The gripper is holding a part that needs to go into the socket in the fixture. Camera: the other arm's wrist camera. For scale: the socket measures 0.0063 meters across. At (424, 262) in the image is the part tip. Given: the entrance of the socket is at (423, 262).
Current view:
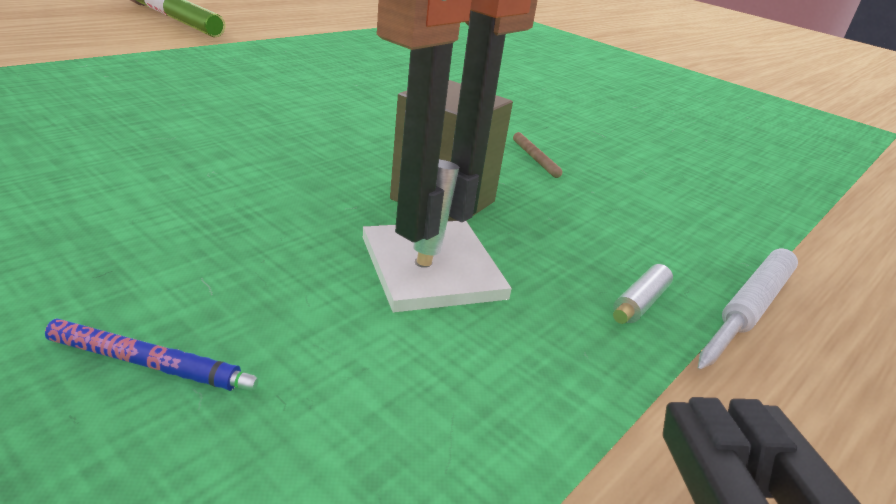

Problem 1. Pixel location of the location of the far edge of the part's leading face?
(424, 259)
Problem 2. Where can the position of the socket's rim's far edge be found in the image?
(423, 257)
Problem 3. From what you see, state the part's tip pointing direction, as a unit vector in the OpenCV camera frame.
[-0.21, 0.89, 0.41]
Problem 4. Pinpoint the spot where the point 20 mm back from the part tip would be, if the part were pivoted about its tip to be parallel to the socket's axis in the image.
(429, 213)
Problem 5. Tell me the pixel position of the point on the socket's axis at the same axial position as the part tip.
(423, 257)
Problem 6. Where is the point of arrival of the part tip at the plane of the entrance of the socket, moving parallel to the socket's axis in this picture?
(423, 267)
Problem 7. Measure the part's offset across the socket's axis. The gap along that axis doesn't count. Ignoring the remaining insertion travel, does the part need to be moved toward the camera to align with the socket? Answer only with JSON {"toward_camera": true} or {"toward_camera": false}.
{"toward_camera": false}
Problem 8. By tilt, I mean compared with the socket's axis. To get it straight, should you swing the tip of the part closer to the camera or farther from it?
farther
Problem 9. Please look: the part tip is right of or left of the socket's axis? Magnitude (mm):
0.3 mm right
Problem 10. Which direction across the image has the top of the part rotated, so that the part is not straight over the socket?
Right
